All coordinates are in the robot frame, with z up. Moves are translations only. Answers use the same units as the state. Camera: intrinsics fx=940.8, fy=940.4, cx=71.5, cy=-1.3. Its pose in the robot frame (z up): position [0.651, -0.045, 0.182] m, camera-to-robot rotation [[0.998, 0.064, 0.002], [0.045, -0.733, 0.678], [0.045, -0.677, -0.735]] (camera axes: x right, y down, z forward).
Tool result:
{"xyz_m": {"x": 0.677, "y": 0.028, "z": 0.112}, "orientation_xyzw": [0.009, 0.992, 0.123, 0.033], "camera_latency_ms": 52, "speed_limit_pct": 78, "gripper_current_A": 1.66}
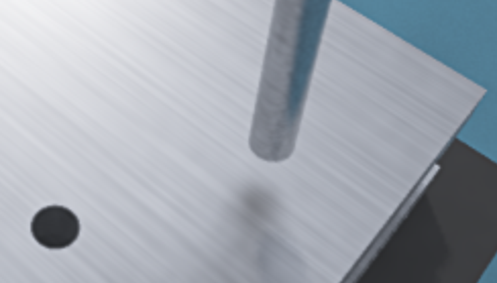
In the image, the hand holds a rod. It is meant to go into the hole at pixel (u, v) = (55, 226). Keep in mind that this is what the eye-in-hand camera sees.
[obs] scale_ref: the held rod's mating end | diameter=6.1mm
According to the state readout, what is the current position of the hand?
{"x": 0.677, "y": 0.028, "z": 0.112}
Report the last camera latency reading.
52 ms
